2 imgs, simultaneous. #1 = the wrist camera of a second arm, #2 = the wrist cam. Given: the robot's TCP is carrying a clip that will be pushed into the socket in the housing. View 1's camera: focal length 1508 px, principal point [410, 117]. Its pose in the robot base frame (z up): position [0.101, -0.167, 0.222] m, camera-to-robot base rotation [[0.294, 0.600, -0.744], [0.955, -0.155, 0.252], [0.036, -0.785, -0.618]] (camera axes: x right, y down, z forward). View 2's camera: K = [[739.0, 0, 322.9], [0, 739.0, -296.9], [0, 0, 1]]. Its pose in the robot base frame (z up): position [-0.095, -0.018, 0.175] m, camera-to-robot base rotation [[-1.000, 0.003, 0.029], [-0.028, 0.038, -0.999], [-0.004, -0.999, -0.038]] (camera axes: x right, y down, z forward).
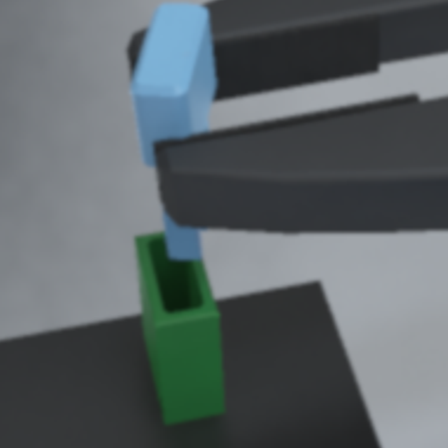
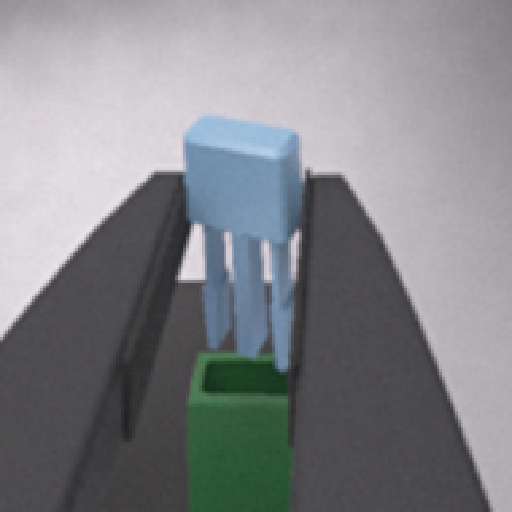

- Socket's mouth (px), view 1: [175, 272]
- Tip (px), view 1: [193, 224]
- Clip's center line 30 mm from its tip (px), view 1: [174, 82]
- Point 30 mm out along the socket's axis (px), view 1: [162, 128]
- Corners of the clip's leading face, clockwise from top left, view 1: [186, 191], [217, 192], [201, 260], [169, 258]
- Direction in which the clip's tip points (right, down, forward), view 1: [0.00, 0.74, 0.67]
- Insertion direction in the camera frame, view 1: [-0.04, 0.79, 0.62]
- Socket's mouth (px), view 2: [252, 377]
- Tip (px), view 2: [252, 346]
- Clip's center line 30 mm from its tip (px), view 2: [242, 173]
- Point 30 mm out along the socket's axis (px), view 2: [251, 214]
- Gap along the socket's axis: 9 mm
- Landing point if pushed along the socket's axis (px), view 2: [253, 397]
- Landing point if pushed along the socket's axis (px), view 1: [196, 266]

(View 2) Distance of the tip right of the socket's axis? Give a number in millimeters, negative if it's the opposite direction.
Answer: 0

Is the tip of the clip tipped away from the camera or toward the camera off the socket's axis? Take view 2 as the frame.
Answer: Toward

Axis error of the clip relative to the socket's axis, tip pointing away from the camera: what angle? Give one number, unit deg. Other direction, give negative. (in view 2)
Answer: -3.3

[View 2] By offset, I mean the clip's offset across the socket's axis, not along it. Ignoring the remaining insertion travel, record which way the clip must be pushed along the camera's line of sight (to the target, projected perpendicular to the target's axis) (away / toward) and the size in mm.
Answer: Away, 4 mm

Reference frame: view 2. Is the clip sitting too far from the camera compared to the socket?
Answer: No

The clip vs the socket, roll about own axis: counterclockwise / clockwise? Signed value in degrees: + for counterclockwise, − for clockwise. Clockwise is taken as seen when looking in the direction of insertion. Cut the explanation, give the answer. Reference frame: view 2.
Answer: -20.9

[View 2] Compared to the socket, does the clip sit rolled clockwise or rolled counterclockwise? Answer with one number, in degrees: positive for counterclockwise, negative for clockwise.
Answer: -20.9

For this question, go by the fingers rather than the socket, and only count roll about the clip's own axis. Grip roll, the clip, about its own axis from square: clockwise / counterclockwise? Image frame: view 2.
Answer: Clockwise

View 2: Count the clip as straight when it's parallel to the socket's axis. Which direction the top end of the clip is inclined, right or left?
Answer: It is inclined to the left.

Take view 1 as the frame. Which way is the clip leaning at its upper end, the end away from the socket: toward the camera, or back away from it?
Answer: Toward the camera

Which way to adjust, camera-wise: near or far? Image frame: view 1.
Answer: Near.

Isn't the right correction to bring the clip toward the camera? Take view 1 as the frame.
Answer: Yes
